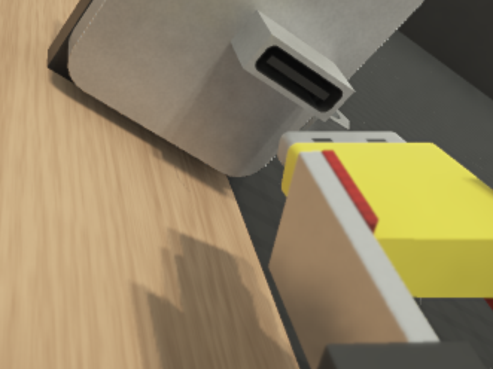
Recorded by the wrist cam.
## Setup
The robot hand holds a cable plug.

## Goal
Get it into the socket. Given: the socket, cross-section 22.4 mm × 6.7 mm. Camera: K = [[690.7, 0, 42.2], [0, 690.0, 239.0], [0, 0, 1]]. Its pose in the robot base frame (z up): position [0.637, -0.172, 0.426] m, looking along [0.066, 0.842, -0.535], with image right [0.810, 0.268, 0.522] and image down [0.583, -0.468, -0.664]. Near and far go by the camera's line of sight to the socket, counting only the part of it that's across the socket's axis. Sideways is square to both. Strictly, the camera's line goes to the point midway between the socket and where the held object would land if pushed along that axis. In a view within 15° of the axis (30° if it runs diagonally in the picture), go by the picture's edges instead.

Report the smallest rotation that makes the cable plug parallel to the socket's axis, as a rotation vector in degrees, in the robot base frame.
[7, 2, 3]

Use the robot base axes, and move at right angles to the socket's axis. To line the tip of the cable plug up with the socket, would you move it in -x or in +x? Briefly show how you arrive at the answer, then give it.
Move right ≈ 0.5 mm, along [0.33, 0.10, 0.94]
Move away from the camera ≈ 1.5 mm, along [0.90, 0.26, -0.35]
x: 0.5 × 0.33 + 1.5 × 0.9 = 1.5 mm
Final answer: +x

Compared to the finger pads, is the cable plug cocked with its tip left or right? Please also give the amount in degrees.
Right, 2 deg

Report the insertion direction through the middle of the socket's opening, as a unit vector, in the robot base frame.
[-0.27, 0.96, 0.00]

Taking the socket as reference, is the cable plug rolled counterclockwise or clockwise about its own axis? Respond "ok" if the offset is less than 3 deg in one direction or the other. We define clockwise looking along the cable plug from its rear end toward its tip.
Counterclockwise

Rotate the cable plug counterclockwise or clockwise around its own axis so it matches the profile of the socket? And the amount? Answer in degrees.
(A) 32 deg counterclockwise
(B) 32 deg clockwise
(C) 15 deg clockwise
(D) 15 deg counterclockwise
B

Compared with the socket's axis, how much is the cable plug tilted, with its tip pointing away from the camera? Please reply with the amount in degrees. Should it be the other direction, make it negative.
6

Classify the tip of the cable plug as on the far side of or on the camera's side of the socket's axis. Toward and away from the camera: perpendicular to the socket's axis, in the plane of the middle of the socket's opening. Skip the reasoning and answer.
Camera's side

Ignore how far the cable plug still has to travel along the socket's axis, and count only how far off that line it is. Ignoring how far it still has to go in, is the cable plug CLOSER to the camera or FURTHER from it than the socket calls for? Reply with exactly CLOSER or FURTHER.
CLOSER

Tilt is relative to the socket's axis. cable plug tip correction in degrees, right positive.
6

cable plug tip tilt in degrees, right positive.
-6

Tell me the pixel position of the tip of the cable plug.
[336, 146]

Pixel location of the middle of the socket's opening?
[299, 79]

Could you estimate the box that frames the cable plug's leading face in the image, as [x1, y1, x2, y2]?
[275, 130, 399, 162]

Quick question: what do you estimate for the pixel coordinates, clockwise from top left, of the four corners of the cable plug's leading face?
[280, 130], [399, 131], [391, 162], [275, 161]

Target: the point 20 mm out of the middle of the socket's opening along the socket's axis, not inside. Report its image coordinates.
[325, 122]

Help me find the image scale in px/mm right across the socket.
4.9

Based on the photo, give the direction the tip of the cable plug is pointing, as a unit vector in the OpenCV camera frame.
[0.02, -0.49, 0.87]

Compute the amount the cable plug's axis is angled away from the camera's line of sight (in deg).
30 deg

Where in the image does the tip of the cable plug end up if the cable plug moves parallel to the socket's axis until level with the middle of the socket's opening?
[294, 76]

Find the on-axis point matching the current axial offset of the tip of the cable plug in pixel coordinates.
[342, 150]

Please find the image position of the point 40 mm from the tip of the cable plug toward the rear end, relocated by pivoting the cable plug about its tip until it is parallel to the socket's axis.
[421, 288]
